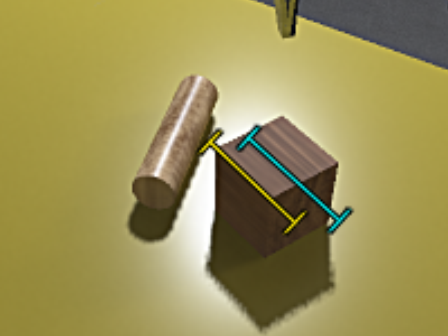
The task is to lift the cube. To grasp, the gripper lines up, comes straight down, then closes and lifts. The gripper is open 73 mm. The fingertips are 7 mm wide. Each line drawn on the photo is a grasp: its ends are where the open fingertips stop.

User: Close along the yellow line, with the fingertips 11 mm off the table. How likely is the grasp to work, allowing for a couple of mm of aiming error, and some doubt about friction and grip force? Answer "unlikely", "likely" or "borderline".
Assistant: unlikely
